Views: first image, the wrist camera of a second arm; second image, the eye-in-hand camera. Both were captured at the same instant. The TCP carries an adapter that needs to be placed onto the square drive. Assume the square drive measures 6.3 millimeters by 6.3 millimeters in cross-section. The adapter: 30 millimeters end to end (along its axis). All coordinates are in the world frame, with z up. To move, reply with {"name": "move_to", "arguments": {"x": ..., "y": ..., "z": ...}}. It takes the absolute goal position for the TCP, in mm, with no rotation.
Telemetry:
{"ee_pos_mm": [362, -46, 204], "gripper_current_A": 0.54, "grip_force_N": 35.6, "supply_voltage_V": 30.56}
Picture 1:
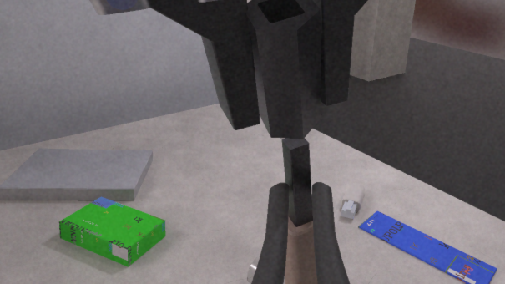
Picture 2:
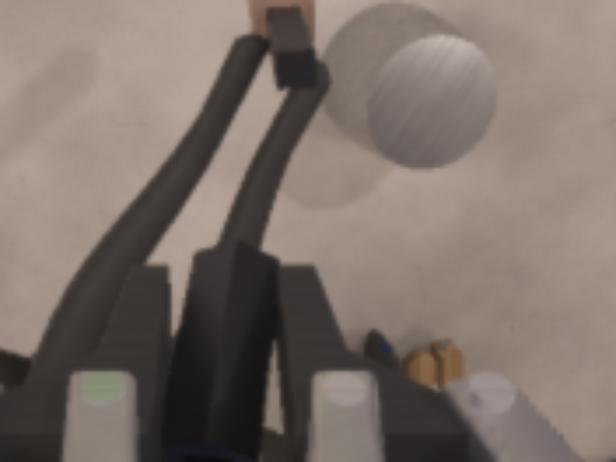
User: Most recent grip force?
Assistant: 35.6 N

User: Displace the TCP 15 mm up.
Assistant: {"name": "move_to", "arguments": {"x": 362, "y": -46, "z": 219}}
